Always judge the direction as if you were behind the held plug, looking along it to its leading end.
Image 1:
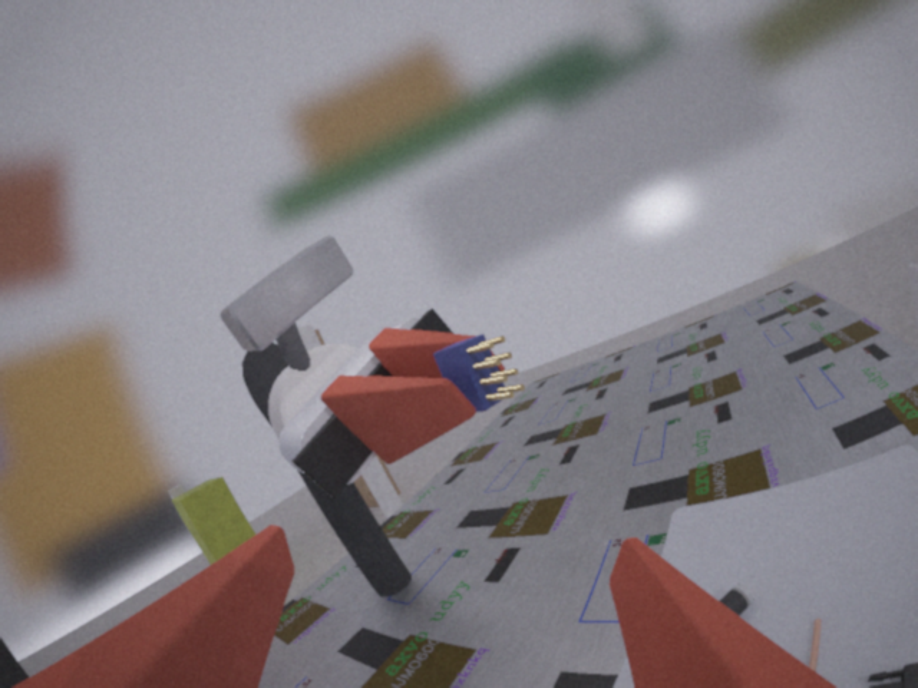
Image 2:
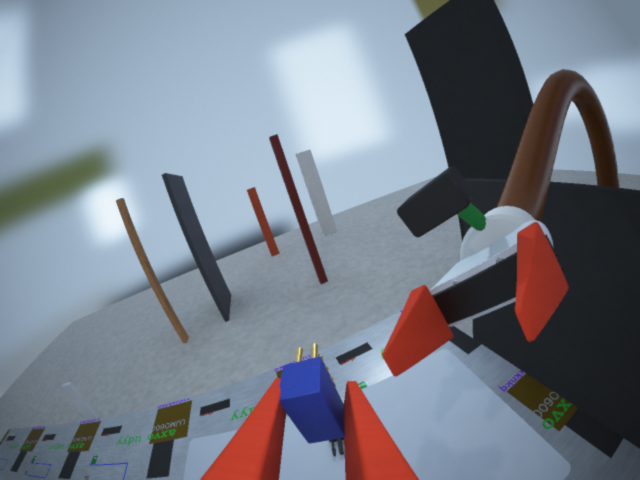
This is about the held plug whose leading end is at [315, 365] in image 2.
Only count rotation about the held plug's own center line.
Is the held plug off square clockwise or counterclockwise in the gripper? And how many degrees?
counterclockwise, 22 deg
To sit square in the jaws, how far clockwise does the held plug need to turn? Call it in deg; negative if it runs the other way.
+22
